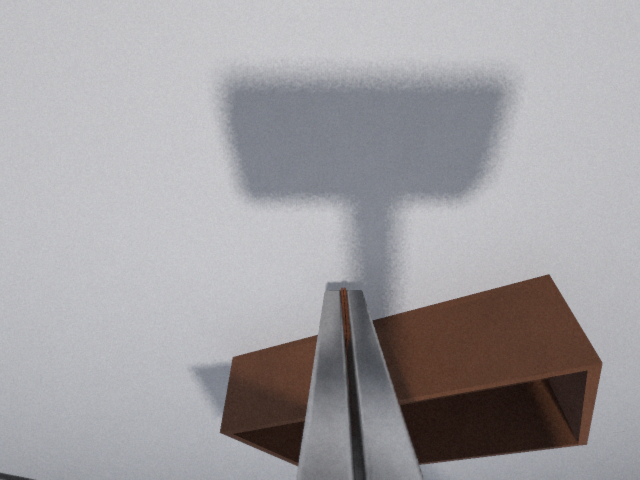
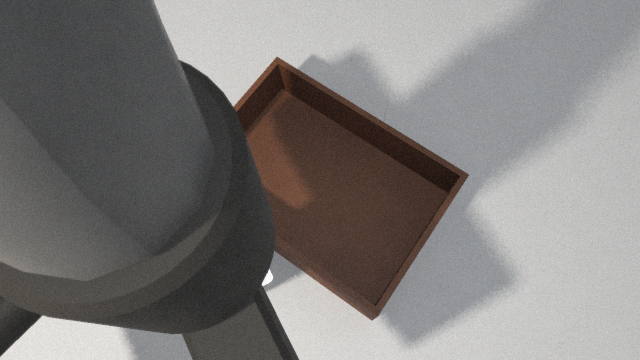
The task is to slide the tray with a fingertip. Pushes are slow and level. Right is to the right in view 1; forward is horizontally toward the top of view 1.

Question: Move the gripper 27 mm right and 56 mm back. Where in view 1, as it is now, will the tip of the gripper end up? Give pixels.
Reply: (391, 364)

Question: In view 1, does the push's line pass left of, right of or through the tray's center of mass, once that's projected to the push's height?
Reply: Through it

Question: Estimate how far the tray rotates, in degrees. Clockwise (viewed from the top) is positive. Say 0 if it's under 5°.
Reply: 0

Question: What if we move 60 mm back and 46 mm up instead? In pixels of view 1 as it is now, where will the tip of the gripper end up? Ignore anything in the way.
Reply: (342, 477)
